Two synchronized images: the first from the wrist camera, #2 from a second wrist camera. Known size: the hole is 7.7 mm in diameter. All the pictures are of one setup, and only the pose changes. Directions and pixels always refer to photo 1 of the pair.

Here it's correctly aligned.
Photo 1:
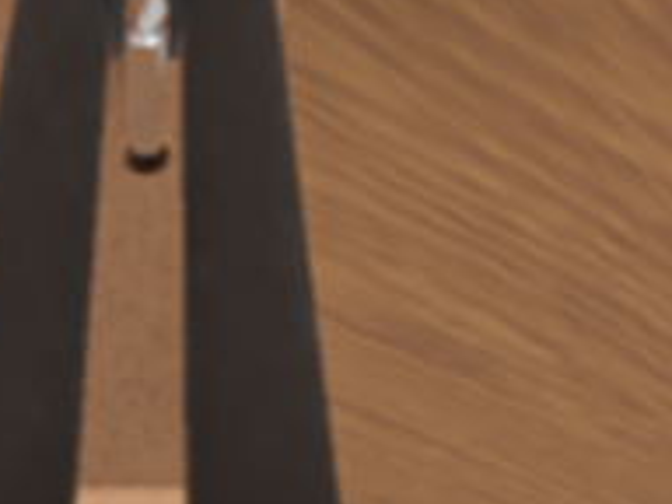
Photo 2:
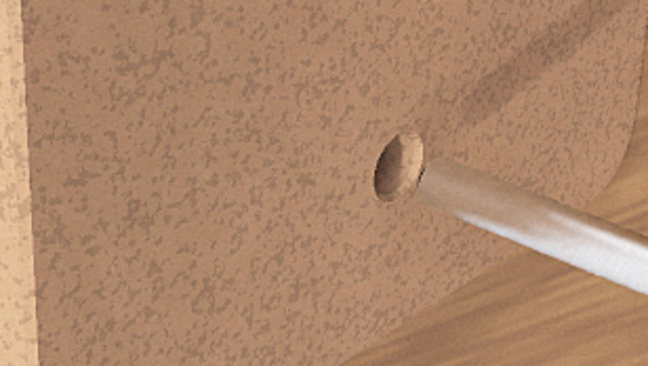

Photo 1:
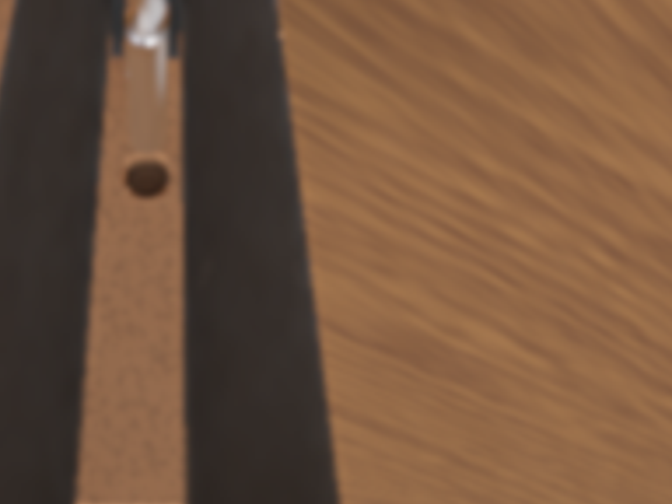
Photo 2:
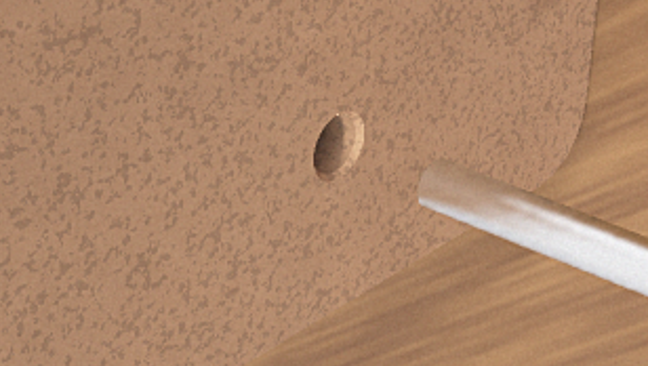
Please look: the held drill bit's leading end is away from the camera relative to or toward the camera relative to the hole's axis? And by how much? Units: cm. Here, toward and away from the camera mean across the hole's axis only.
away, 0.04 cm

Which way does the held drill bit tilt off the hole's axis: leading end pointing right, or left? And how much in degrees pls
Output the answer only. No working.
0 deg
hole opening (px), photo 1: x=147, y=174
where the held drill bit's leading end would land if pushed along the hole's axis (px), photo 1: x=147, y=172
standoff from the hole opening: 1.32 cm

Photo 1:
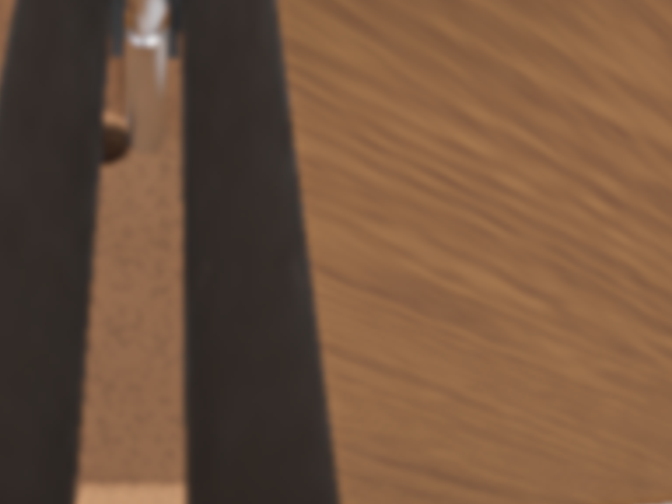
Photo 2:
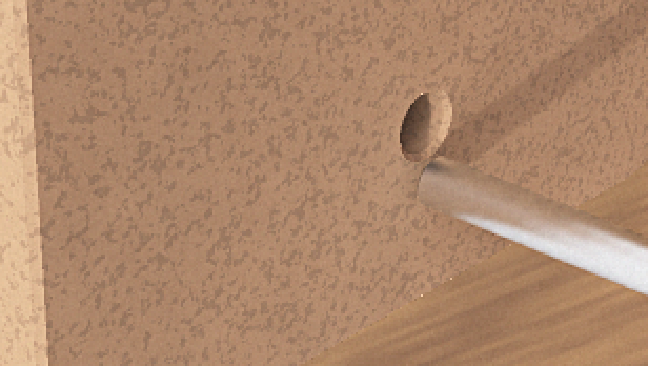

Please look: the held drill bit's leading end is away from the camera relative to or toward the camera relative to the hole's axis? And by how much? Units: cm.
toward, 0.08 cm

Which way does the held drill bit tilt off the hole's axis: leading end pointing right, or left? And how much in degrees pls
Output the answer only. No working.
left, 1 deg
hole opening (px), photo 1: x=106, y=140
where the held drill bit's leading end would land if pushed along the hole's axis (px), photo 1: x=146, y=141
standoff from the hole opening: 0.12 cm

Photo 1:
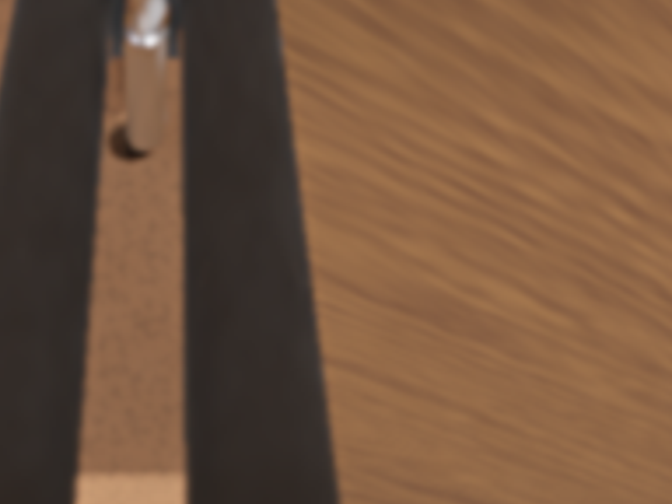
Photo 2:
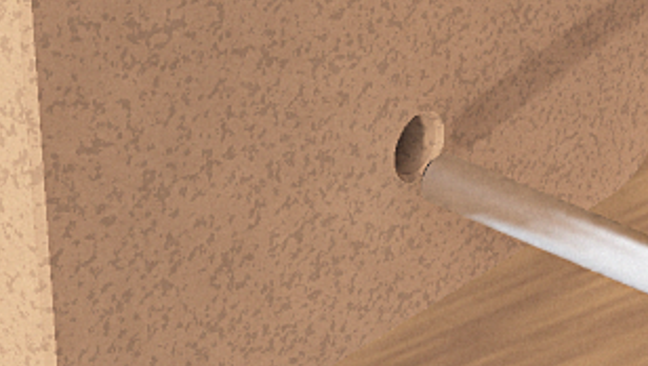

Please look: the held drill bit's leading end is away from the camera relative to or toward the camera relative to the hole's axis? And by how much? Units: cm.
toward, 0.11 cm

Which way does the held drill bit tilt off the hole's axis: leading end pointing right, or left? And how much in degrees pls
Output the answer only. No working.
left, 2 deg
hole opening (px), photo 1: x=131, y=136
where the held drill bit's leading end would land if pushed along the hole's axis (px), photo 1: x=146, y=141
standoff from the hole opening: 0.30 cm

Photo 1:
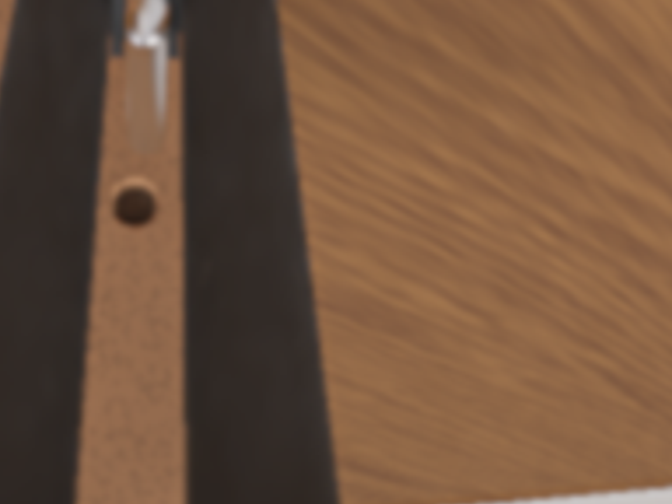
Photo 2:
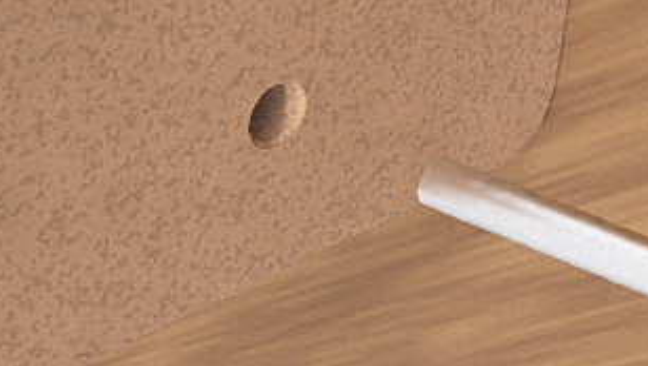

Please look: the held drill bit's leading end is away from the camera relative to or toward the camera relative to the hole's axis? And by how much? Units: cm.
away, 0.37 cm

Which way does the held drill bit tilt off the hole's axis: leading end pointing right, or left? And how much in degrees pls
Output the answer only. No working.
right, 4 deg
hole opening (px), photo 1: x=135, y=203
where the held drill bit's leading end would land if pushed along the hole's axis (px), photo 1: x=139, y=182
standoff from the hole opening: 2.10 cm
